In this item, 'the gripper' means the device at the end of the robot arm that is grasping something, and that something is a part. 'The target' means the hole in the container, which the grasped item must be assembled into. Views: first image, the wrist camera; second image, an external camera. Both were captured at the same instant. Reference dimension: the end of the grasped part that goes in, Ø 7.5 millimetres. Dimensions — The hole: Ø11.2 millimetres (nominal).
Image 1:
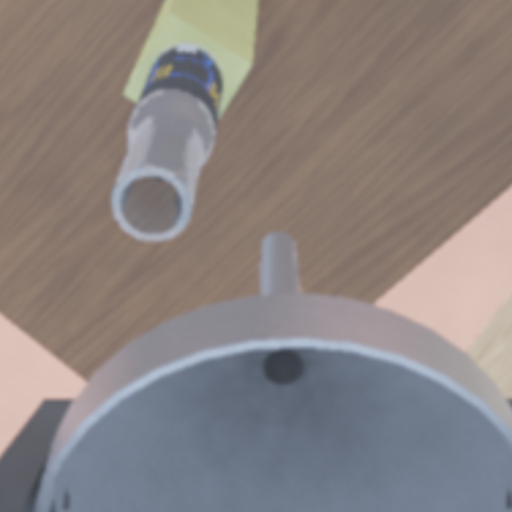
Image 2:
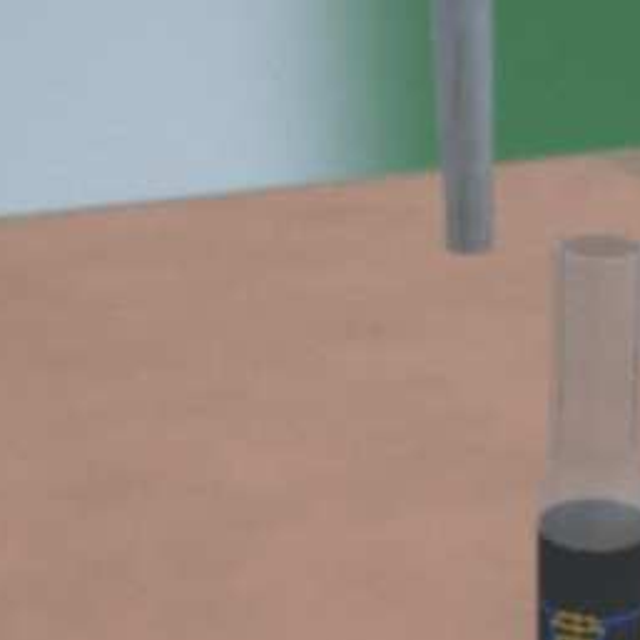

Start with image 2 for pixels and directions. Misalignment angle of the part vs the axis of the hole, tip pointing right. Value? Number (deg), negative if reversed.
1
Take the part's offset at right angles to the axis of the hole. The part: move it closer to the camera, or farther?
Farther
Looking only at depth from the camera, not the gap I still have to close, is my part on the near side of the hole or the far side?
It's on the near side.
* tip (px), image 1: (278, 247)
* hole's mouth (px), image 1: (151, 205)
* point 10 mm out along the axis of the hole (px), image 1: (145, 227)
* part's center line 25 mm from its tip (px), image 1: (281, 311)
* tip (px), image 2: (469, 248)
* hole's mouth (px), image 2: (601, 245)
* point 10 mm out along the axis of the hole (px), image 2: (602, 172)
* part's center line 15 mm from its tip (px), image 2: (465, 128)
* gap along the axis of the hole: 4 mm
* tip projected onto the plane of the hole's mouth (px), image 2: (470, 279)
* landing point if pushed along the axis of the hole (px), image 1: (278, 238)
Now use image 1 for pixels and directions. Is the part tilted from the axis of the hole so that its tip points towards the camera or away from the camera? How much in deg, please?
0°
